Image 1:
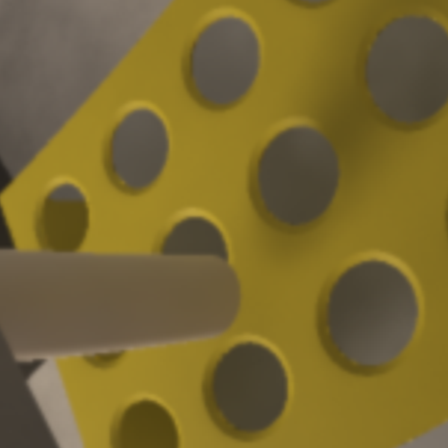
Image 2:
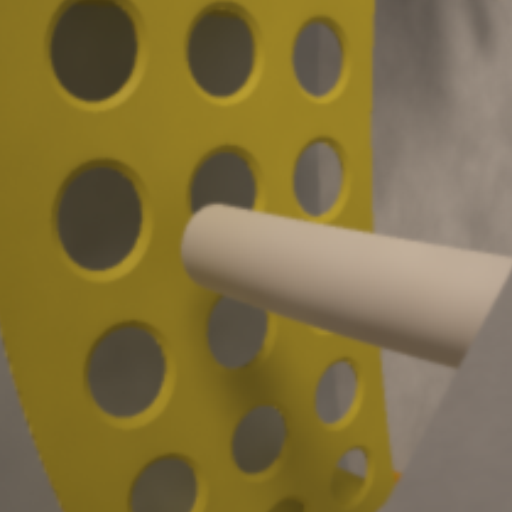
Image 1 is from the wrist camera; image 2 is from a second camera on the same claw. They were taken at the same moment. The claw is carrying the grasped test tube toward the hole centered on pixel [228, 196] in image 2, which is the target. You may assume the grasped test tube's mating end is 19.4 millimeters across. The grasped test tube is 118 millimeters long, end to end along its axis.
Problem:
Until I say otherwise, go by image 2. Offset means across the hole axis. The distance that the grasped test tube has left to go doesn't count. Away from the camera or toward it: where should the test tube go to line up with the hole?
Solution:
Away from it

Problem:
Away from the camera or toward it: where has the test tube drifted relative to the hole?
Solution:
Toward it

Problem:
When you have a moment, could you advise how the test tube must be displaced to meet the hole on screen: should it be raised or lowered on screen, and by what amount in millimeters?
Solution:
Raised, 12.4 mm

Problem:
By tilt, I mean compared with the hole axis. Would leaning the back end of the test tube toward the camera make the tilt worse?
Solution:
No

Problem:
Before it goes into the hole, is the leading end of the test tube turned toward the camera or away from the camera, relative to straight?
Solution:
toward
